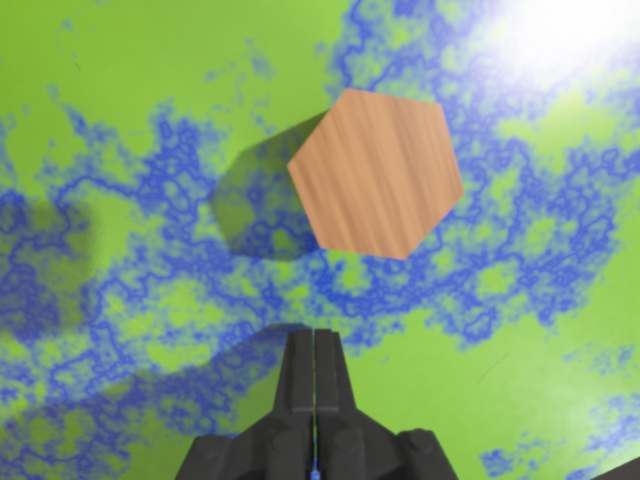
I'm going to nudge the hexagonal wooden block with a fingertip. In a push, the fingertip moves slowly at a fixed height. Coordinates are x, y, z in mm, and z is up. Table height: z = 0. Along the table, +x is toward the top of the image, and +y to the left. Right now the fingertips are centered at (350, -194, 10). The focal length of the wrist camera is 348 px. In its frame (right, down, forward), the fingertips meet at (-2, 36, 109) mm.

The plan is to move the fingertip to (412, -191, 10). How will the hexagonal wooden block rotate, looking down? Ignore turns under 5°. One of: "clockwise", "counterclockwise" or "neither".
clockwise

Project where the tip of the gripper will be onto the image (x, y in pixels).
(303, 149)
